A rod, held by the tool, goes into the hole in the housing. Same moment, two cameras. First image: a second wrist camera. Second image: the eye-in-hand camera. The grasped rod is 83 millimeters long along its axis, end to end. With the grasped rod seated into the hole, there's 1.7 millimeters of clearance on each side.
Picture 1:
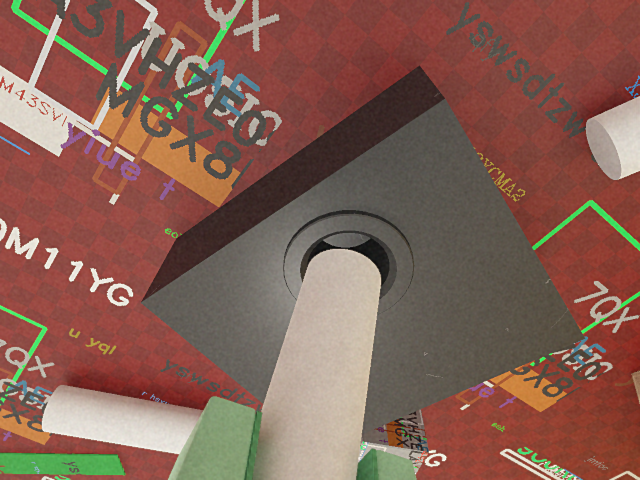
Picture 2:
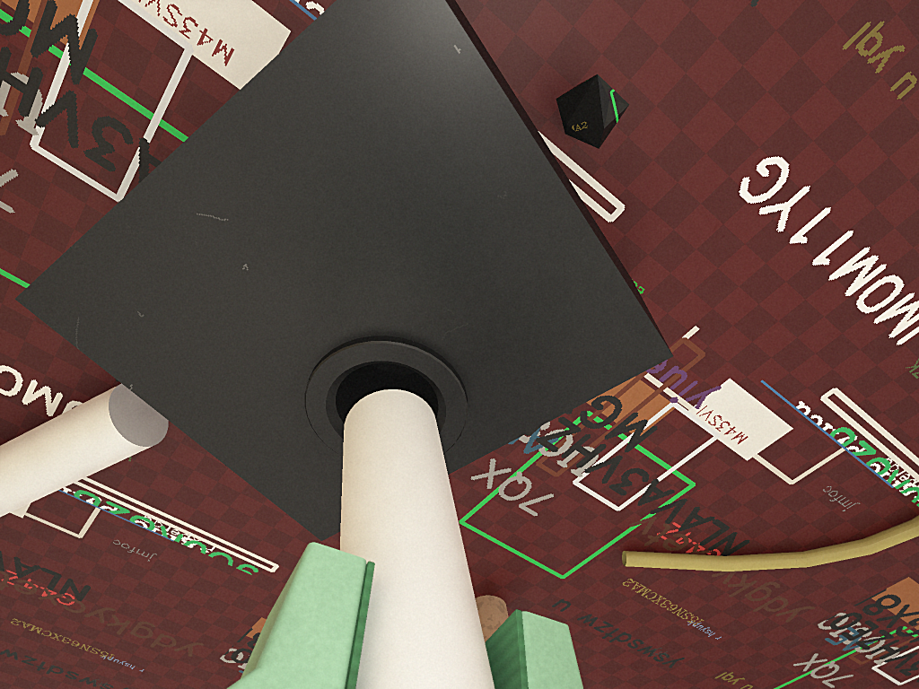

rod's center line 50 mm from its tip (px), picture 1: [307, 438]
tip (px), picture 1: [343, 278]
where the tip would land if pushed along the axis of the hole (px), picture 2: [393, 415]
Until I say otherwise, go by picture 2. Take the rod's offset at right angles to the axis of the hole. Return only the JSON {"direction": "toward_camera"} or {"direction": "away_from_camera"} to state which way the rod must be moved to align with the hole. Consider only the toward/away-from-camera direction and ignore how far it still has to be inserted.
{"direction": "toward_camera"}
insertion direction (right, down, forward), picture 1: [0.01, -0.54, 0.84]
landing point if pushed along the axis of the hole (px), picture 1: [343, 268]
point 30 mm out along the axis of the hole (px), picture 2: [368, 504]
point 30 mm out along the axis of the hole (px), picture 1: [351, 342]
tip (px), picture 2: [390, 429]
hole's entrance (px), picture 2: [386, 410]
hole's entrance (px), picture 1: [348, 272]
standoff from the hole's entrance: 5 mm
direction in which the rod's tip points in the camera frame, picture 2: [-0.15, -0.44, 0.89]
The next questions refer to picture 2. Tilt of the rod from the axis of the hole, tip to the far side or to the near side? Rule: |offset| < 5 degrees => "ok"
far side
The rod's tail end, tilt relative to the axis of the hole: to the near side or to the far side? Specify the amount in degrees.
near side, 8 degrees
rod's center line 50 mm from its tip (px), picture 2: [406, 601]
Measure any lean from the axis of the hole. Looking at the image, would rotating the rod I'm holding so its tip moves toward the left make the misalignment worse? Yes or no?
Yes
